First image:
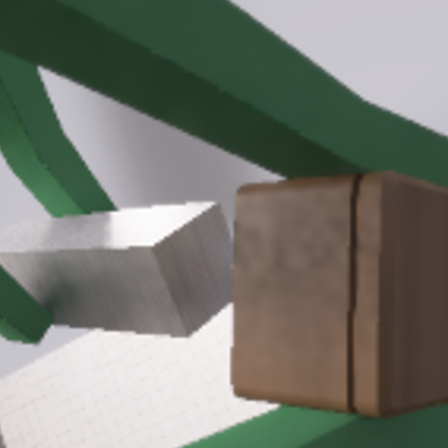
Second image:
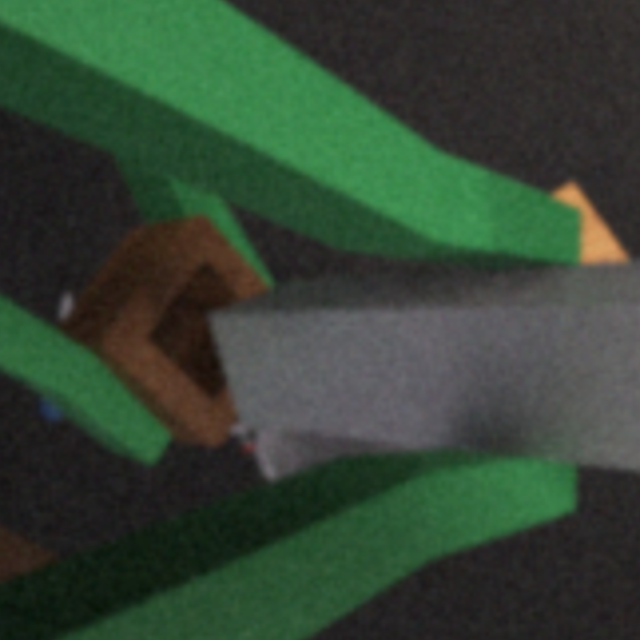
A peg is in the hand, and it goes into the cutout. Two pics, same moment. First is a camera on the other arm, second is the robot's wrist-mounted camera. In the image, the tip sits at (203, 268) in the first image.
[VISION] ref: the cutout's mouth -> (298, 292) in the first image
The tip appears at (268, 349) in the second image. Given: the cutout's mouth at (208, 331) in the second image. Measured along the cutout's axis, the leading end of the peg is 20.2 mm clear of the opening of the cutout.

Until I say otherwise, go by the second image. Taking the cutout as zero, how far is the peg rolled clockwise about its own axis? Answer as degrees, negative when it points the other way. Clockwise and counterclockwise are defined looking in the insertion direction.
30
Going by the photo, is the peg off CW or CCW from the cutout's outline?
It's off 30° CW.
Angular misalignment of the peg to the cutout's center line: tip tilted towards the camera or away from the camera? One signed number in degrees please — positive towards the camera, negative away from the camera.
0
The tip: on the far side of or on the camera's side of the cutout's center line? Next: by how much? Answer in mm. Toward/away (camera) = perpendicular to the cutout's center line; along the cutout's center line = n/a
camera's side, 2.3 mm
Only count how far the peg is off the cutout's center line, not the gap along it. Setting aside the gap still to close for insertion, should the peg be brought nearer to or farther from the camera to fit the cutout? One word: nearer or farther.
farther
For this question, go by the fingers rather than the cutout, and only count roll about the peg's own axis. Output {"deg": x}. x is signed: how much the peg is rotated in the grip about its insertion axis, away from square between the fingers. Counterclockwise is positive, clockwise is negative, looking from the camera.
{"deg": 21}
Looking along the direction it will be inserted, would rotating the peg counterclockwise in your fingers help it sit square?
No
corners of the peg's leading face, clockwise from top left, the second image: (208, 314), (295, 278), (323, 381), (240, 423)
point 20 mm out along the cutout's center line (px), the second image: (280, 330)
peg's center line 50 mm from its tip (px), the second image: (542, 356)
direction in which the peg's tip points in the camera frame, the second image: [-0.79, -0.03, 0.62]
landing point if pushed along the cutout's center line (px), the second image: (196, 348)
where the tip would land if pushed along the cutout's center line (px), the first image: (298, 268)
